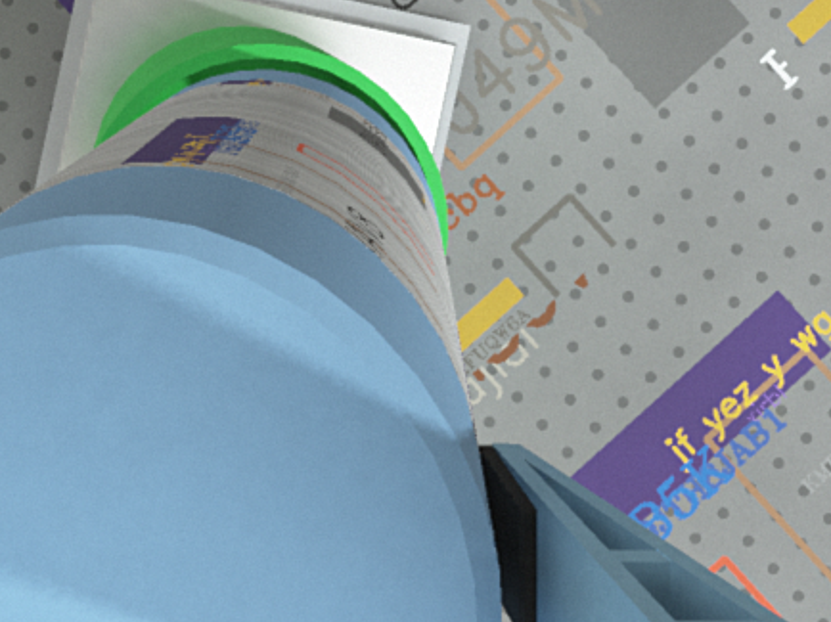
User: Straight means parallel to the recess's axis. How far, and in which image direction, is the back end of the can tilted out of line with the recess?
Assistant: 11° to the left
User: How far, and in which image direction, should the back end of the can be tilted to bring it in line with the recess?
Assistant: 11° to the right
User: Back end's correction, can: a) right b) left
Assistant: a
